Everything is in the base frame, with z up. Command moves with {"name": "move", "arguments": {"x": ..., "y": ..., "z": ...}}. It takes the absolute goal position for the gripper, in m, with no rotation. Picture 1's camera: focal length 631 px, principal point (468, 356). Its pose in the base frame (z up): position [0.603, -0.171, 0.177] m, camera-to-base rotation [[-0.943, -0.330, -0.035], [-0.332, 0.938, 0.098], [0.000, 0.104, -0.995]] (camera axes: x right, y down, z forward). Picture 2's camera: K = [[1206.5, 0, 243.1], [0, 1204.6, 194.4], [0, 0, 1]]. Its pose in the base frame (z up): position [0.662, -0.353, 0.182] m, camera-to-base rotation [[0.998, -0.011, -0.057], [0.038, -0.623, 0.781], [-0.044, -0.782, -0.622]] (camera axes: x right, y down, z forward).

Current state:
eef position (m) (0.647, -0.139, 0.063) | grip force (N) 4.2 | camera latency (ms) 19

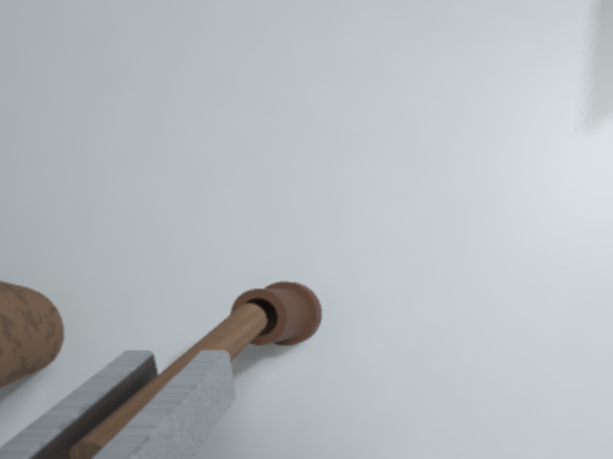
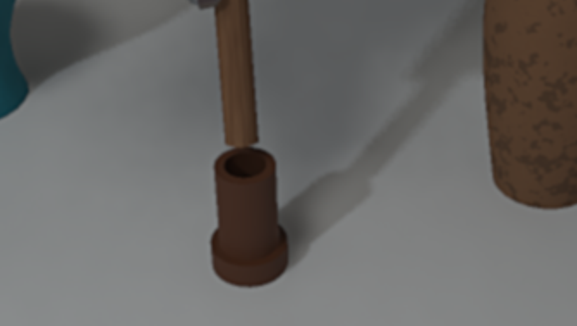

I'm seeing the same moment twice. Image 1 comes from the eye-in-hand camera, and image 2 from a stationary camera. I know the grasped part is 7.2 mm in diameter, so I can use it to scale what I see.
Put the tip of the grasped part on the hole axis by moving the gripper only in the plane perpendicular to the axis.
{"name": "move", "arguments": {"x": 0.647, "y": -0.139, "z": 0.063}}
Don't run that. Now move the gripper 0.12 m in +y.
{"name": "move", "arguments": {"x": 0.647, "y": -0.019, "z": 0.063}}
